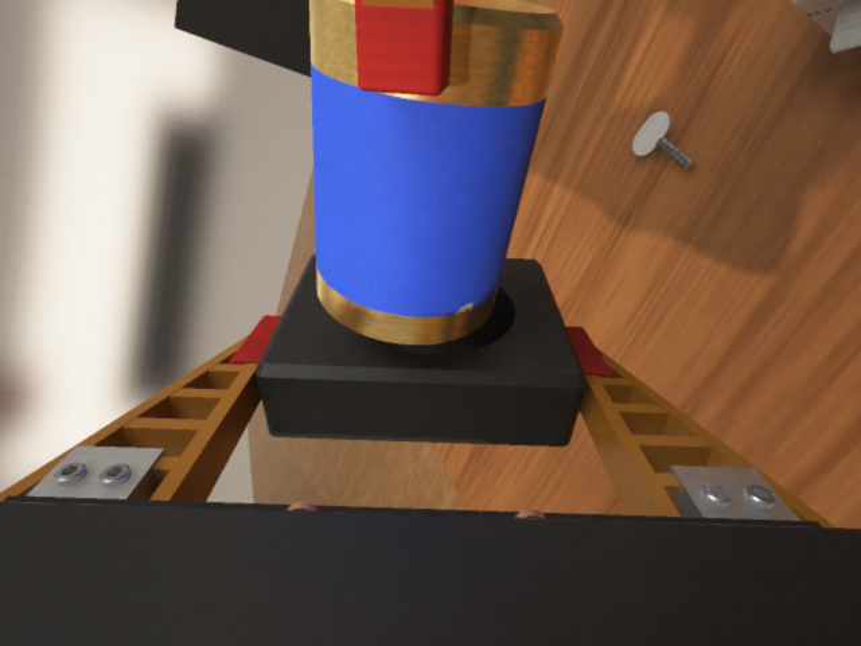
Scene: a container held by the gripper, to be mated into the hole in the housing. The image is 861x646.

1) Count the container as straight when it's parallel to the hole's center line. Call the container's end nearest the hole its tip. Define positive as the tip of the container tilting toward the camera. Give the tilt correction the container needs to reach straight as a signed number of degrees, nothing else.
4

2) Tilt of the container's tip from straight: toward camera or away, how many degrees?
Away, 4°

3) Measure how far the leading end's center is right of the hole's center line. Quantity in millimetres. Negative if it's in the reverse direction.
-7.5

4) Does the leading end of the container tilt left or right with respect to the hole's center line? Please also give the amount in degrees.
Left, 5 degrees

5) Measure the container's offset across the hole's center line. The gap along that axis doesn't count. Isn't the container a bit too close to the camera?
Yes

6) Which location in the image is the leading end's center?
(406, 293)

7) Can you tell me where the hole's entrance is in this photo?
(432, 304)

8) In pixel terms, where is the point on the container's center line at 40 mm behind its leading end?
(423, 140)

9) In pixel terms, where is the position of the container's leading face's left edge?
(326, 285)

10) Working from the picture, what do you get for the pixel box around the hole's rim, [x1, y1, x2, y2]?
[349, 266, 515, 354]

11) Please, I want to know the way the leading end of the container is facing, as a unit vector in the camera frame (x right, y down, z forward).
[-0.12, 0.78, 0.61]

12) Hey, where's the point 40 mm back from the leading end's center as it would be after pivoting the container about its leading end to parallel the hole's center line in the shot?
(408, 135)

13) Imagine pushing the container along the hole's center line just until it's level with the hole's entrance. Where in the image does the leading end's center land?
(406, 324)

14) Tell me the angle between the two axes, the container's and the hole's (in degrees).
6 degrees
